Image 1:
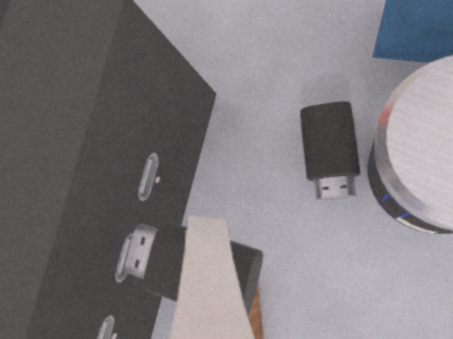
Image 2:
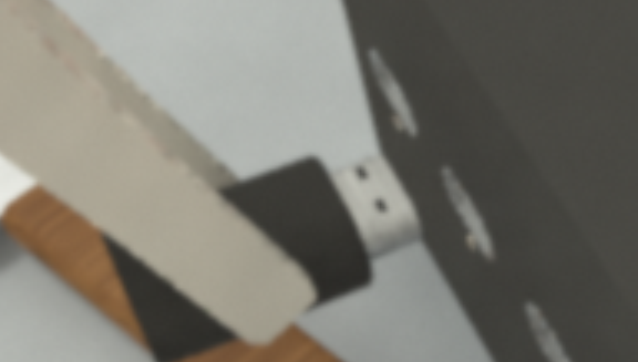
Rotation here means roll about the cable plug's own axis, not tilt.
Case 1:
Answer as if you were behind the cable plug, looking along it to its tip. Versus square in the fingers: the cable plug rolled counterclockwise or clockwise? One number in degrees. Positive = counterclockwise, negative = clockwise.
-20.3

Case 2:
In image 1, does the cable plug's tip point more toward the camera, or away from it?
Away

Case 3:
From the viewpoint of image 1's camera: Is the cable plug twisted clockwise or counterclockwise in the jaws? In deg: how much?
Clockwise, 20.3°

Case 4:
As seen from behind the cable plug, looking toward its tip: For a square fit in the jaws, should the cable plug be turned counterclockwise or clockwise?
Counterclockwise

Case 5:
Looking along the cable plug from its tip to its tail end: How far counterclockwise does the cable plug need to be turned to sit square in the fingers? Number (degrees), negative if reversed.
-20.3
